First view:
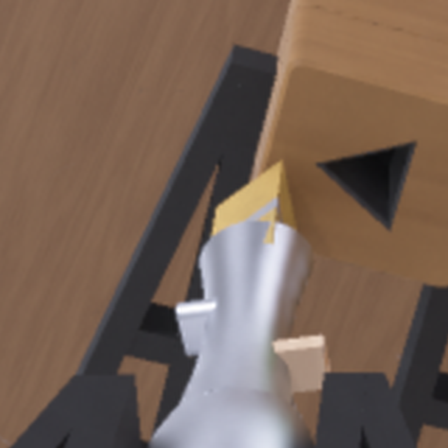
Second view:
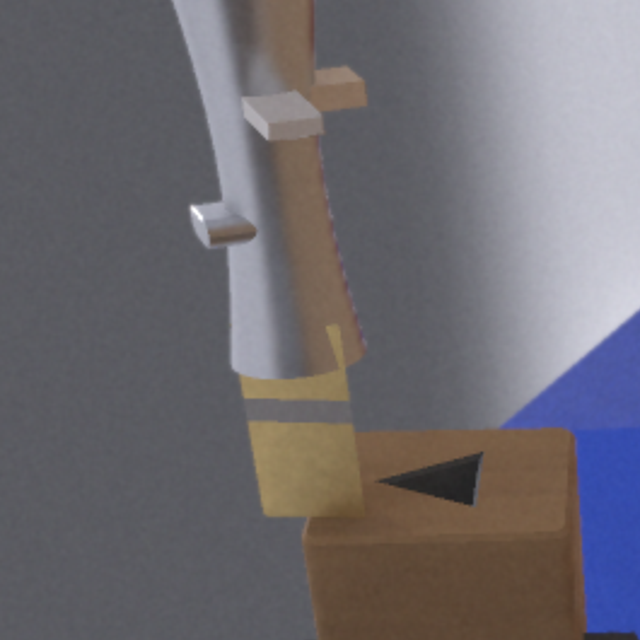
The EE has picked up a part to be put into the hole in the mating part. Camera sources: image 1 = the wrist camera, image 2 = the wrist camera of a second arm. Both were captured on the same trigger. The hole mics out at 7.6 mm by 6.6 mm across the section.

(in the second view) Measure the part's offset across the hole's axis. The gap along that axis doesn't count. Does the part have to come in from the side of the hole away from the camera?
No
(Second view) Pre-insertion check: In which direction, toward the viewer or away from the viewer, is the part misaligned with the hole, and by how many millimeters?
Toward the viewer, 2.7 mm
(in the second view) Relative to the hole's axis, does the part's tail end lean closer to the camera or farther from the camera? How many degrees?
0°
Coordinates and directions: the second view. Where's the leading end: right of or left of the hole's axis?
left
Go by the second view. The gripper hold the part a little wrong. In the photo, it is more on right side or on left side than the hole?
Left side
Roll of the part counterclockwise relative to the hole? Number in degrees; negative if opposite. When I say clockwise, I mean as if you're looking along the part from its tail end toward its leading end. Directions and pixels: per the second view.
24
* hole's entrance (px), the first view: (374, 179)
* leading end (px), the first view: (266, 199)
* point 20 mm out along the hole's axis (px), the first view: (369, 293)
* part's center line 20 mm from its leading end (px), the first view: (250, 316)
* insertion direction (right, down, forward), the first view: [-0.09, -0.54, 0.84]
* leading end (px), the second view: (322, 504)
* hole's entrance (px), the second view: (445, 479)
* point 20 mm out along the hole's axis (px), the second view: (416, 211)
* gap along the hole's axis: 0.4 mm
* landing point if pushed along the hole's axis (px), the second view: (323, 509)
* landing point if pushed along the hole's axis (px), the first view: (266, 197)
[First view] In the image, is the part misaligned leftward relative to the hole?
Yes
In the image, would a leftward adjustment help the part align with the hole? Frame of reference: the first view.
No
